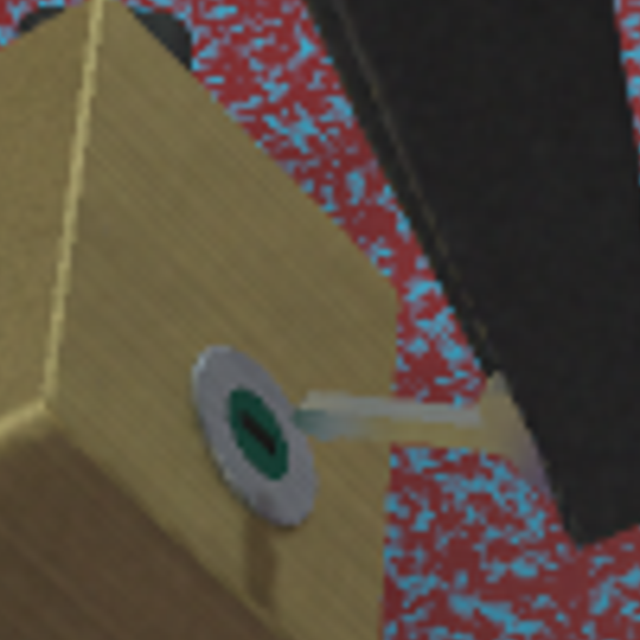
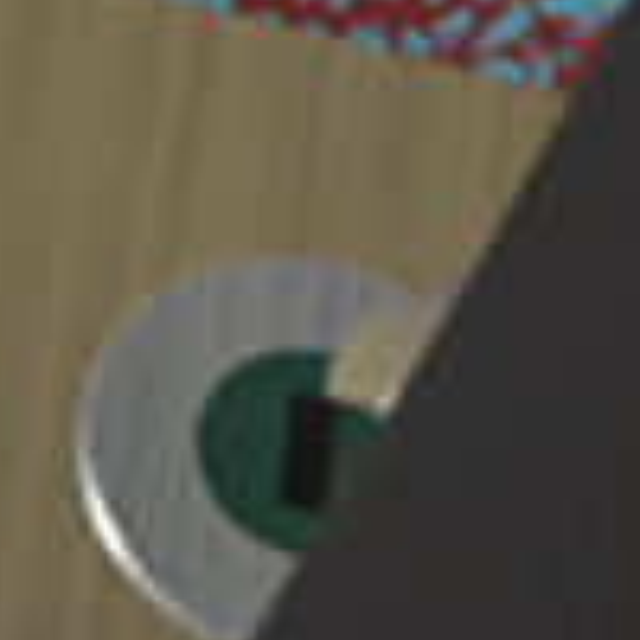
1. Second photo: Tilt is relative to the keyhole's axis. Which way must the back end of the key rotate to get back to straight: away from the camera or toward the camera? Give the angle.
Toward the camera, 20°

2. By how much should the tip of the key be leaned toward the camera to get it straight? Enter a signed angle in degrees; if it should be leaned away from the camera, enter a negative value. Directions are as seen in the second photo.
-20°

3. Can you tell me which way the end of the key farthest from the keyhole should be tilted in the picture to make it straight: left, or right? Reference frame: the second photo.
Left
